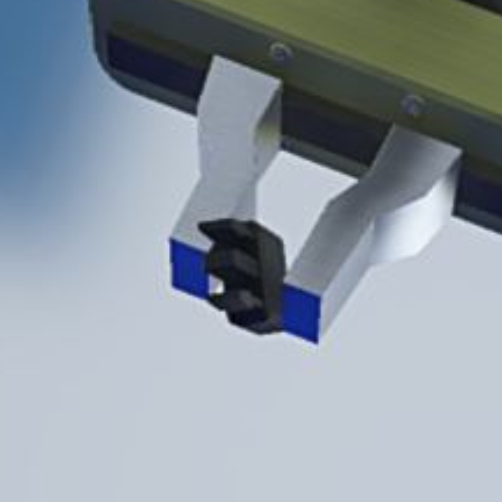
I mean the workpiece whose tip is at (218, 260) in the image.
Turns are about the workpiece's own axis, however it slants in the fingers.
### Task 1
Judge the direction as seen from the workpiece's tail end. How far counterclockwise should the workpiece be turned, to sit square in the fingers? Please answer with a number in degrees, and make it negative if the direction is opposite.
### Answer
28

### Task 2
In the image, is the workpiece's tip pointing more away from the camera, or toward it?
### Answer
toward

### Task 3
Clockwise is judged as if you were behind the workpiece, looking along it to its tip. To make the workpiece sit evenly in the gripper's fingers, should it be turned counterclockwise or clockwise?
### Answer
counterclockwise

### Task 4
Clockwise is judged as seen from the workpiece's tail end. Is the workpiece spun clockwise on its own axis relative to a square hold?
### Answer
yes
